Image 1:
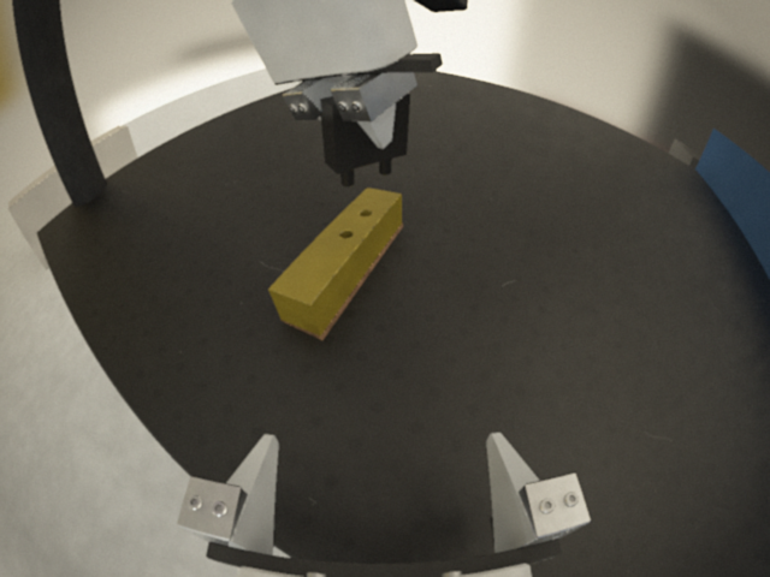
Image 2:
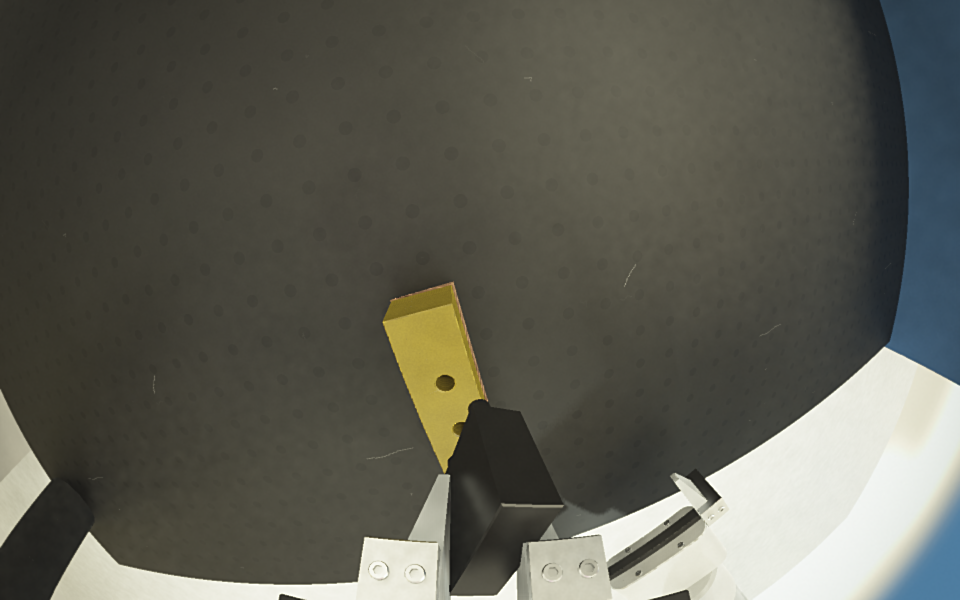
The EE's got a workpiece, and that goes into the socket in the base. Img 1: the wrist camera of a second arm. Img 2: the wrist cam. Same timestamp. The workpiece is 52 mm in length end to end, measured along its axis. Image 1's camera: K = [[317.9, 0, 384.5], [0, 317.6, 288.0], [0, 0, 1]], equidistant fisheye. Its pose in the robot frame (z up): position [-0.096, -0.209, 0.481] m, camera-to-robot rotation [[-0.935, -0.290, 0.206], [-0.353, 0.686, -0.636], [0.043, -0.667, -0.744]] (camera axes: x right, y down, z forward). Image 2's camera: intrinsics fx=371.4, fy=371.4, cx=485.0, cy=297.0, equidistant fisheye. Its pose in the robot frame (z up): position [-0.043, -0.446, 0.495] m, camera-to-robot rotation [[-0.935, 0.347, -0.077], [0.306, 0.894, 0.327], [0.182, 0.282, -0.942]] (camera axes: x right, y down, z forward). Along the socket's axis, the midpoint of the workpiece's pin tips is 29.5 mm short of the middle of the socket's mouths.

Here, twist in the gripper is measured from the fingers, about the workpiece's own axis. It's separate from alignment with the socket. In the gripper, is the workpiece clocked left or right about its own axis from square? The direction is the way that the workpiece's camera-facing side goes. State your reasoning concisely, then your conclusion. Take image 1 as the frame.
Across its tip, its midline runs from (342, 186) to (390, 171)
Square in the fingers, that would run from (347, 189) to (384, 168)
So it's rolled about 19° left
Final answer: left
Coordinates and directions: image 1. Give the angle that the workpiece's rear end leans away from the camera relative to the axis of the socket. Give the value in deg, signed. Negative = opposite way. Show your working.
If it were straight, the workpiece would be seen about 64° from end-on
It's seen about 60° from end-on
Its rear end leans 64 - 60 = 4° toward the camera, so its tip points away from the camera
Final answer: -4
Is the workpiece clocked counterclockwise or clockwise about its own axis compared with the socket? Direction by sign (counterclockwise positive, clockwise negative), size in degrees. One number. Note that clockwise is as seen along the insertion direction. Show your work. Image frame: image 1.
Across its tip, its midline runs from (342, 186) to (390, 171)
Matched to the socket, that would run from (353, 191) to (378, 166)
So it's rolled about 33° clockwise
Final answer: -33
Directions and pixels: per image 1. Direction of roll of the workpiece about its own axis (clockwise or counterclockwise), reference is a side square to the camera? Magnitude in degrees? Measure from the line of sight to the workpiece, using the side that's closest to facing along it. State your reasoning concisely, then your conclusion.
Across its tip, its midline runs from (342, 186) to (390, 171)
Square to the camera, that would run from (339, 179) to (394, 177)
So it's rolled about 30° counterclockwise
Final answer: counterclockwise, 30 deg
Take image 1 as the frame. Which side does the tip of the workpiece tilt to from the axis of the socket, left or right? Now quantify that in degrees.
left, 3 deg
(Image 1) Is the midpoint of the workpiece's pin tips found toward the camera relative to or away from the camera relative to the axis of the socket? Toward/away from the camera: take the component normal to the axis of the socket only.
away
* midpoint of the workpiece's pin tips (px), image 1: (366, 178)
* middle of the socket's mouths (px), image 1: (356, 222)
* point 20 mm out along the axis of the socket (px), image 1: (353, 195)
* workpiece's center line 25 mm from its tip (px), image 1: (366, 139)
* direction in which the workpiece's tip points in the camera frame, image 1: [-0.02, 0.64, 0.77]
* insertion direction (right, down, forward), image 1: [0.04, 0.69, 0.72]
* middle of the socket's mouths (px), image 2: (453, 407)
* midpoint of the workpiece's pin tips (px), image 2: (467, 435)
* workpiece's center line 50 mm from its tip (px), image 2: (497, 554)
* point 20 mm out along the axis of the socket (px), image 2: (455, 437)
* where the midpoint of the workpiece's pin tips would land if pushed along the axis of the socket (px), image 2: (463, 391)
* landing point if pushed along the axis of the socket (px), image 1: (370, 219)
